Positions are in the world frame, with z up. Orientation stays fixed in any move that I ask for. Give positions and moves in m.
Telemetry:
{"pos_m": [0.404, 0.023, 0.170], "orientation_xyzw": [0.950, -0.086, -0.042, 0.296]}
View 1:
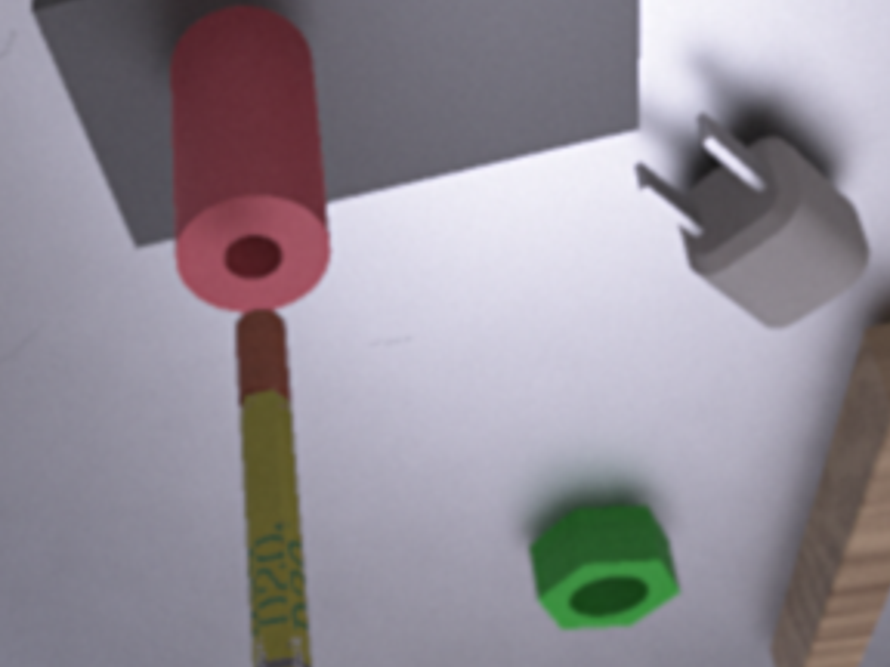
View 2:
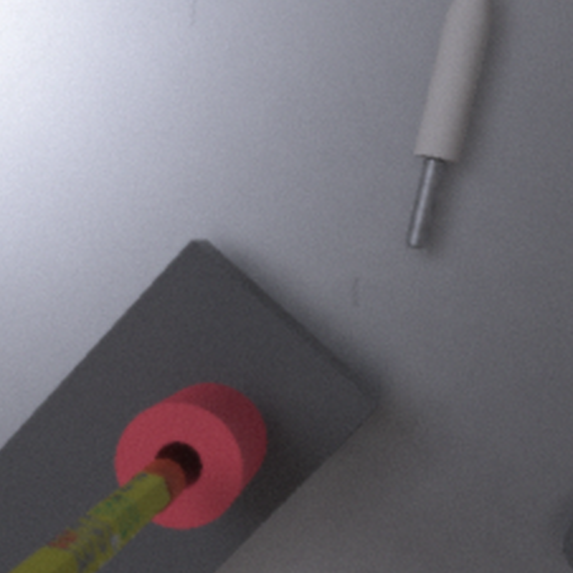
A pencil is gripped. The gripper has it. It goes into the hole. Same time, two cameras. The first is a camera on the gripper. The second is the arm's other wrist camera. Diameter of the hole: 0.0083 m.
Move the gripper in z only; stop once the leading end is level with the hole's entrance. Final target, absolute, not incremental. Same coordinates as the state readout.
[0.404, 0.023, 0.158]
